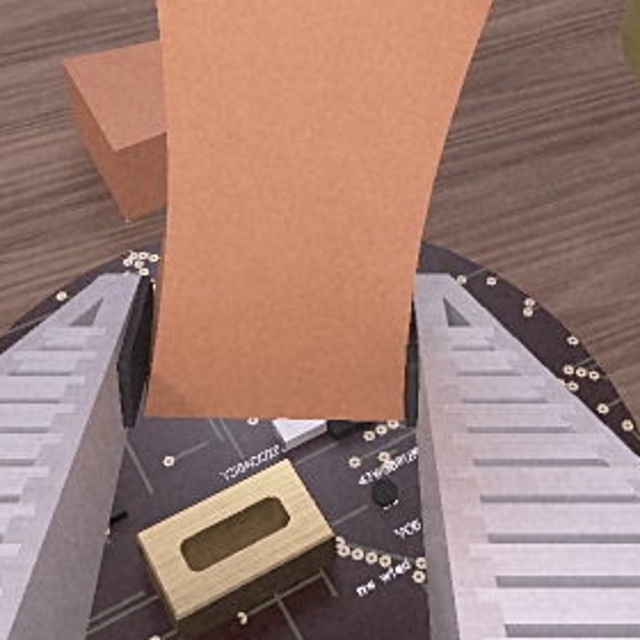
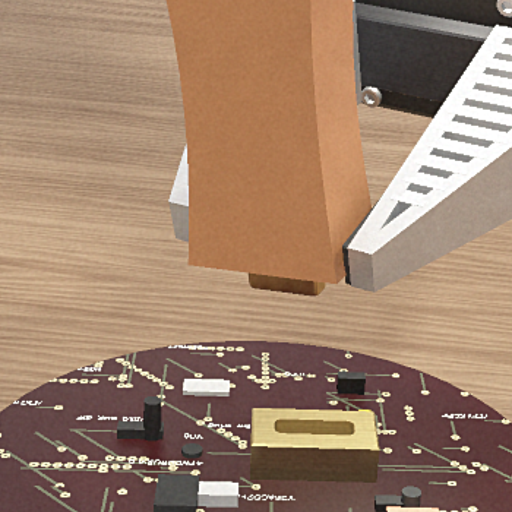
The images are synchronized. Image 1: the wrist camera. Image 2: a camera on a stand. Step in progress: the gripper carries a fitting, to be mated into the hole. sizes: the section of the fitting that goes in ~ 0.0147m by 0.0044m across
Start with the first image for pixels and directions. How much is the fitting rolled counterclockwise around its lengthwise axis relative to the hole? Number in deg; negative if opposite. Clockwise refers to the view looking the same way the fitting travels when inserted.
-26.8

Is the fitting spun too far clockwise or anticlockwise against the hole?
clockwise

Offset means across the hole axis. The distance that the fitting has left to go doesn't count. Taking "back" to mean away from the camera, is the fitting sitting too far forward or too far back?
too far back

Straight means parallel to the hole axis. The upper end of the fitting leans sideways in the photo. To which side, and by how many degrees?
Right, 6.8°

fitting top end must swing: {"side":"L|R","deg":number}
{"side":"L","deg":6.8}

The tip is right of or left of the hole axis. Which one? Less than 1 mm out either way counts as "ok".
Right

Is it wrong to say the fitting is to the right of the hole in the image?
No

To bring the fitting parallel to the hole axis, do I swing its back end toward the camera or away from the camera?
Toward

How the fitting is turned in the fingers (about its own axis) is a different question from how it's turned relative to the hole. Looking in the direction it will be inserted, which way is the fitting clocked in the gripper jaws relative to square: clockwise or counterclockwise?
Counterclockwise

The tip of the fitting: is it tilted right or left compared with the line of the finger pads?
Left
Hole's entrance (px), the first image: (235, 533)
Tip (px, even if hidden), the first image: (269, 390)
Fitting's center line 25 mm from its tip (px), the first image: (285, 249)
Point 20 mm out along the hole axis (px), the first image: (225, 457)
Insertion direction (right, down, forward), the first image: [0.00, 0.72, 0.69]
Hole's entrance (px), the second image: (314, 427)
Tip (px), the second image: (287, 287)
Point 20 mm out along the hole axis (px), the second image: (320, 337)
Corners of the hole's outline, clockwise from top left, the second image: (274, 418), (354, 421), (355, 435), (274, 433)
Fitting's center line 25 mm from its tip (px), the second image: (276, 162)
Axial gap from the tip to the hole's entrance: 30.1 mm
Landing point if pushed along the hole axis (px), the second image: (280, 425)
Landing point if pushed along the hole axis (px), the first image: (278, 511)

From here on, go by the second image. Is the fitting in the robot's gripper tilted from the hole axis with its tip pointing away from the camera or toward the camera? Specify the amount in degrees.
0.5° away
